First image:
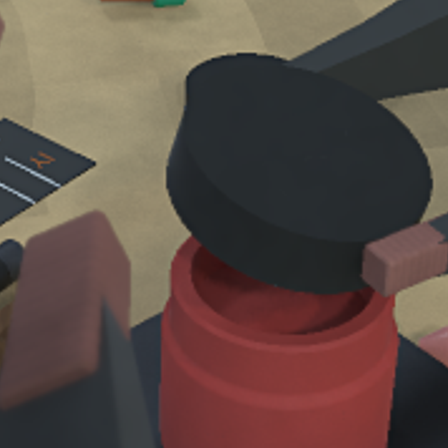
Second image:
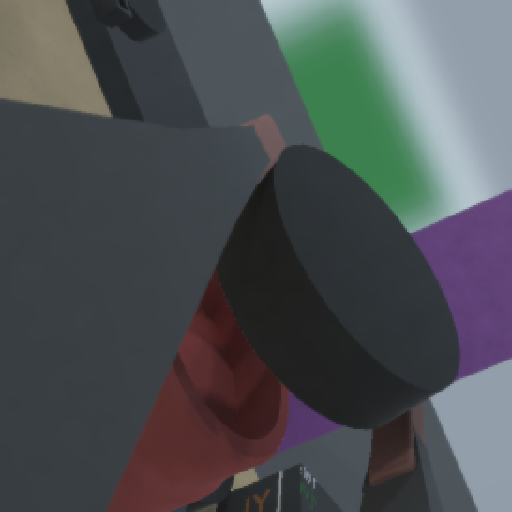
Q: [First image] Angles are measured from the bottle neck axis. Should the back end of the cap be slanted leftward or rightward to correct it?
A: It should be slanted leftward.

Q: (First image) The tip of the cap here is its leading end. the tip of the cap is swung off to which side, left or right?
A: left

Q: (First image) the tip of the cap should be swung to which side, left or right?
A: right

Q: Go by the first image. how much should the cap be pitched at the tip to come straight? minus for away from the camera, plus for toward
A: +6°

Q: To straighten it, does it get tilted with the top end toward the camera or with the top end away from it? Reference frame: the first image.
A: Top away

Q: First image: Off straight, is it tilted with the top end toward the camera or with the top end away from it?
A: Top toward
